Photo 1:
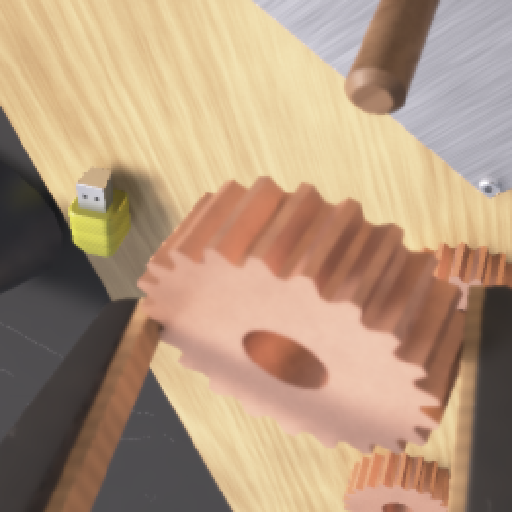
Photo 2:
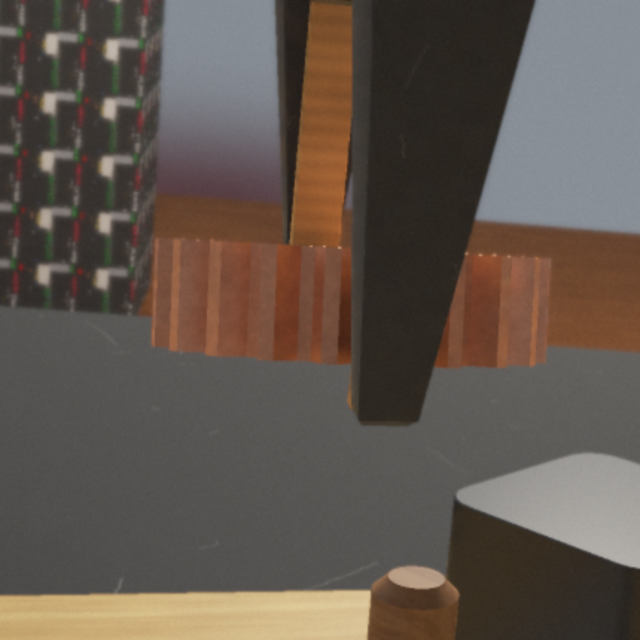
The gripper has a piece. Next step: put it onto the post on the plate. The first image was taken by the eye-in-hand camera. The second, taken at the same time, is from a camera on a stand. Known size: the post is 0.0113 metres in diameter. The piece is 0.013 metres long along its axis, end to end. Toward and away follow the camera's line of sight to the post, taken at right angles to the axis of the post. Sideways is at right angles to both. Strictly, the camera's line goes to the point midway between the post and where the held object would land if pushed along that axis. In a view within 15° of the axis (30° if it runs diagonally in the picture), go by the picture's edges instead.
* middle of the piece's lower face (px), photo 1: (330, 285)
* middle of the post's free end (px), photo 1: (372, 99)
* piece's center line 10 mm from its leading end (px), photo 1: (295, 344)
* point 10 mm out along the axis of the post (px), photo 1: (355, 142)
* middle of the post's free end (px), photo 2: (416, 577)
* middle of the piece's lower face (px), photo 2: (350, 351)
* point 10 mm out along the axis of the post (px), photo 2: (423, 503)
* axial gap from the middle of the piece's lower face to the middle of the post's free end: 29.4 mm
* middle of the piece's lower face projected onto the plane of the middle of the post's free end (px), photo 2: (331, 577)
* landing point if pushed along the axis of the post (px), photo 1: (380, 143)

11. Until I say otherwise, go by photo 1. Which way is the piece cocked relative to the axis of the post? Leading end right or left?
right

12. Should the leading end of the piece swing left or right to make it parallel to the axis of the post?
left

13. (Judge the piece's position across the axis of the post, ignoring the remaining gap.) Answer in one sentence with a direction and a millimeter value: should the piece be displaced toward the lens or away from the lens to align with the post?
It should be displaced 10.1 mm toward the lens.

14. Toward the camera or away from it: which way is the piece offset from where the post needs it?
Away

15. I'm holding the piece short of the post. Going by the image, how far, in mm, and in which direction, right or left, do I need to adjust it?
4.0 mm, left

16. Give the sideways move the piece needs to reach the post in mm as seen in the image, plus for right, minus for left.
-4.0 mm

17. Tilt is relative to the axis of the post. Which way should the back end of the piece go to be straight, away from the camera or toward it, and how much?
Toward the camera, 4 degrees.

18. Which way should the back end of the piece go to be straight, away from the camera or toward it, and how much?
Toward the camera, 4 degrees.

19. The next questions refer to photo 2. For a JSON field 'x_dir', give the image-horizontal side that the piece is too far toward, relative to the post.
left

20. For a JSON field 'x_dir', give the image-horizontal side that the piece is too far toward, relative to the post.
left
